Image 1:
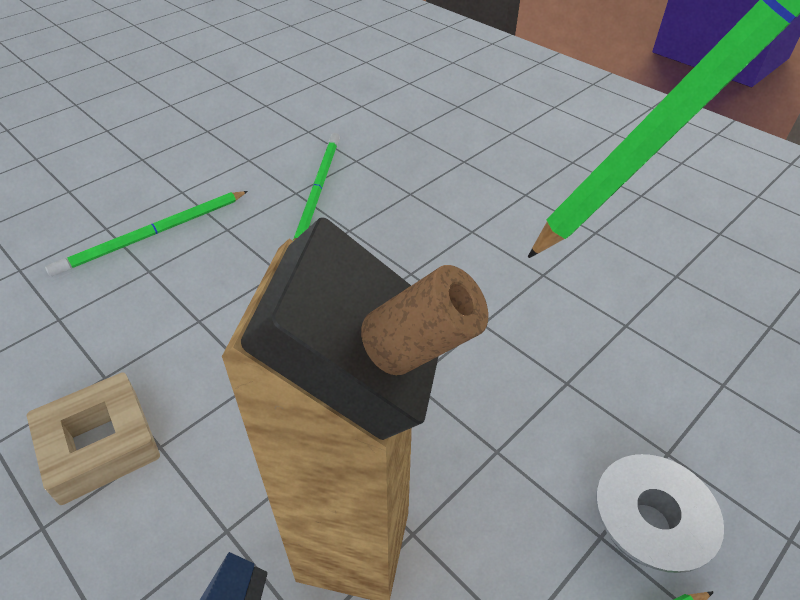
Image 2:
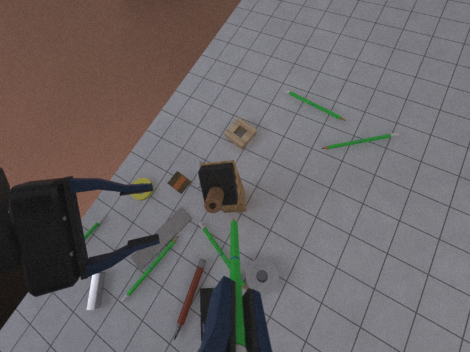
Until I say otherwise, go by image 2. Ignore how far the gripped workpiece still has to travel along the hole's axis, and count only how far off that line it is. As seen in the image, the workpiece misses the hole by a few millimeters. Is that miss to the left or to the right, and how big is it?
To the right, 24.0 mm

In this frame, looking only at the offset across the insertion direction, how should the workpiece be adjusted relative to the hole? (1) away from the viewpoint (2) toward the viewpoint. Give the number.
2

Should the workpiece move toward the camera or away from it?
toward

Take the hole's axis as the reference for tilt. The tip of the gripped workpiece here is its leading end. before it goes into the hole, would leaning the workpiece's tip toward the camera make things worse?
no

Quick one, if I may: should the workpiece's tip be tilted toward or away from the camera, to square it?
Toward

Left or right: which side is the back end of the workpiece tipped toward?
Right

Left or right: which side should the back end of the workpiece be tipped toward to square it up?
Left

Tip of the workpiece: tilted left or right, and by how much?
Left by 2°
